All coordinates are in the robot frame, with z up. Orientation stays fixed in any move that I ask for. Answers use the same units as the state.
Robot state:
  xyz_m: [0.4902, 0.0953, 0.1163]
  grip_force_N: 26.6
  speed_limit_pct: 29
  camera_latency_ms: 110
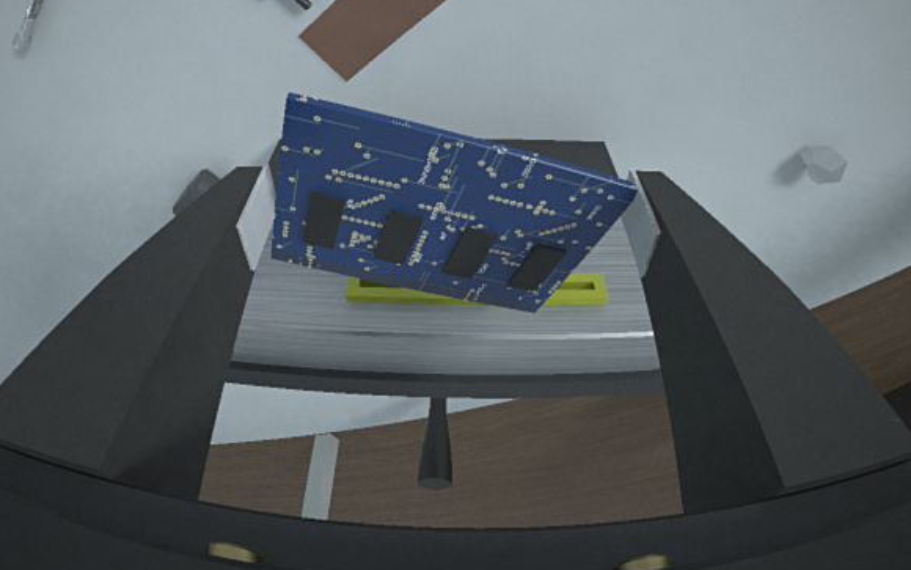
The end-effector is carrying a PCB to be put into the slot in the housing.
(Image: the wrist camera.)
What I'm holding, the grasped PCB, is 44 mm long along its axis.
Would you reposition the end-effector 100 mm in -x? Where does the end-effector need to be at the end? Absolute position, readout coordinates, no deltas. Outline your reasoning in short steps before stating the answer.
Now at [0.4902, 0.0953, 0.1163]
Move by [-0.1000, 0.0000, 0.0000]
x: 0.4902 - 0.1000 = 0.3902
y: 0.0953 + 0.0000 = 0.0953
z: 0.1163 + 0.0000 = 0.1163
So: [0.3902, 0.0953, 0.1163]
